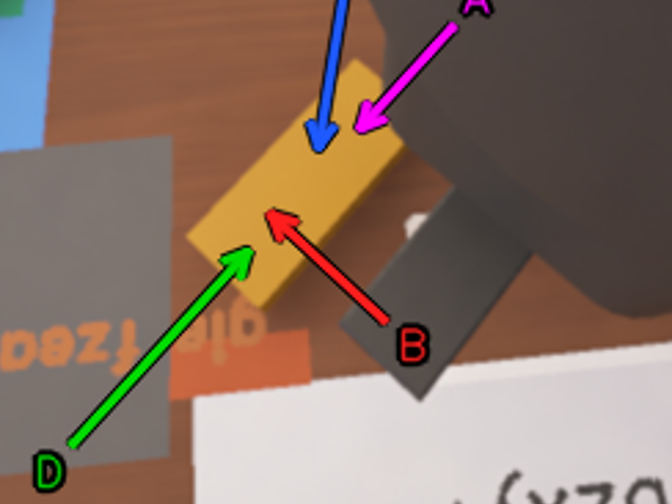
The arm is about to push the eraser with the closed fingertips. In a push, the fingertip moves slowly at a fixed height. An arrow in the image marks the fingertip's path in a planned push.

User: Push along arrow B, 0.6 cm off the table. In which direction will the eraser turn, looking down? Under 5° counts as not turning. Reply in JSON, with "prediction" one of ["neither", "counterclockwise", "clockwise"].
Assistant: {"prediction": "clockwise"}
